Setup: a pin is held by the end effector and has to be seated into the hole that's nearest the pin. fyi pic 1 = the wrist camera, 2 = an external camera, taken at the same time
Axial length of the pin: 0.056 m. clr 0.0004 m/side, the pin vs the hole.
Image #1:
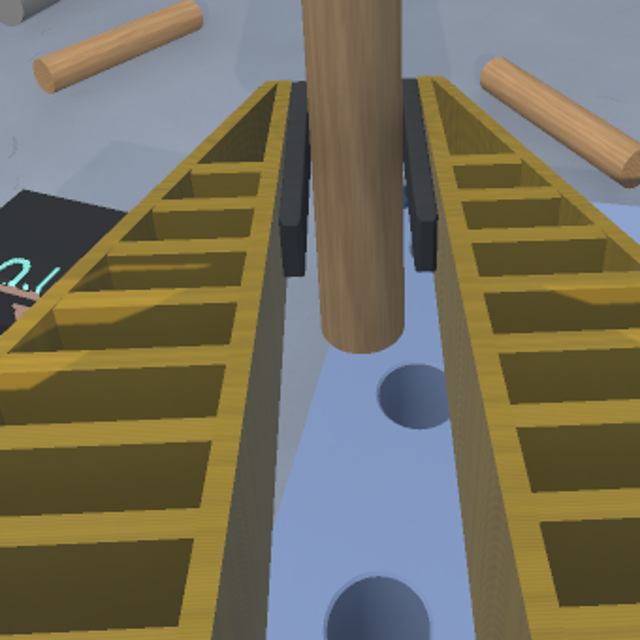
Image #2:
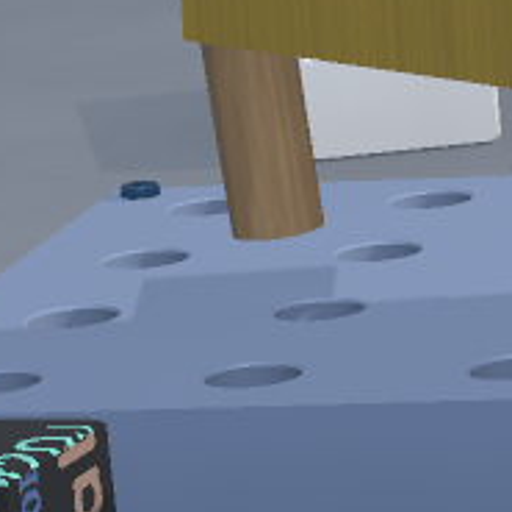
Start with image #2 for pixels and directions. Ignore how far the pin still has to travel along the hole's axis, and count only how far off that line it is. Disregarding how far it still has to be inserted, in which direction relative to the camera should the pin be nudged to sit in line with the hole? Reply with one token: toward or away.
away

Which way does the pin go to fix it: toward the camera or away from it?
Away from the camera, 8.4 mm.

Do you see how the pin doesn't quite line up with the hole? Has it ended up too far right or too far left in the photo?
It's ended up too far right.

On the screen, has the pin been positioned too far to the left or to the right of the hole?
It has been positioned too far to the right.

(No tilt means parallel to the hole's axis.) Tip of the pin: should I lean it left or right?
Left.

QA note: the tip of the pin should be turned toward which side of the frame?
Left
